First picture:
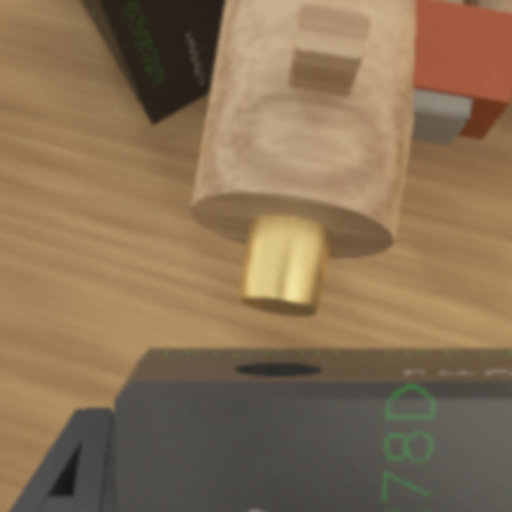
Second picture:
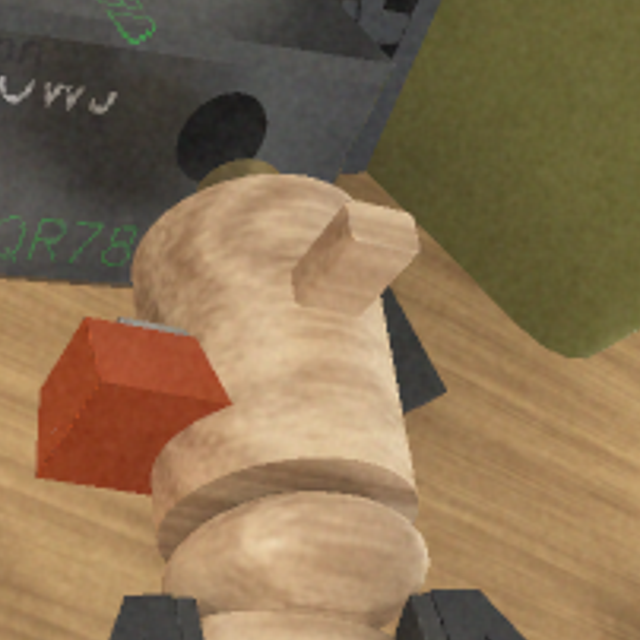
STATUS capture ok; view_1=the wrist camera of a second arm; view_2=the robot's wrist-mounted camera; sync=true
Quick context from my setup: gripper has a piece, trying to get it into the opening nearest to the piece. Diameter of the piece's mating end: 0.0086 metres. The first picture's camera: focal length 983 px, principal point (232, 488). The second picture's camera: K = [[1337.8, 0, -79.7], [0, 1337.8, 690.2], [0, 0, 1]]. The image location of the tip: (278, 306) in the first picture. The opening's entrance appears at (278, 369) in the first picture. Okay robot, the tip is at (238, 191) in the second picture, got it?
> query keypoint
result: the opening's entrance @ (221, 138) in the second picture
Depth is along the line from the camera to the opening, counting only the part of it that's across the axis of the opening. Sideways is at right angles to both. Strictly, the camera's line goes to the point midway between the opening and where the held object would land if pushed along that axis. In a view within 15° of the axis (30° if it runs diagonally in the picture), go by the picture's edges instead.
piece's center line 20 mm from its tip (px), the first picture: (309, 120)
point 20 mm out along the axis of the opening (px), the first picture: (281, 170)
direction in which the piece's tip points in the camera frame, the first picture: [-0.16, 0.99, -0.02]
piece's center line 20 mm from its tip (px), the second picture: (261, 361)
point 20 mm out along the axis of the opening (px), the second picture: (306, 257)
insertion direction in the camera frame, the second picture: [-0.25, -0.77, 0.59]
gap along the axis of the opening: 0.64 cm
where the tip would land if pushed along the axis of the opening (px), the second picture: (213, 156)
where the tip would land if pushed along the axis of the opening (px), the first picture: (278, 366)
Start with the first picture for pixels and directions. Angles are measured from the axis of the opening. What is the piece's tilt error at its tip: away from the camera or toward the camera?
The tip is off by 17° toward the camera.
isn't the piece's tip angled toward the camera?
yes
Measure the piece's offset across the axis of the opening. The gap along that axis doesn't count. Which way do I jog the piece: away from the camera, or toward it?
toward
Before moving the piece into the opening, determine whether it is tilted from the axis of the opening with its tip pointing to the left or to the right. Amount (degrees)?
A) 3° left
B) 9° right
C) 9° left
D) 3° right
C
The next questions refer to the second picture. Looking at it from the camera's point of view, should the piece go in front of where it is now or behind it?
front
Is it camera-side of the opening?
No.
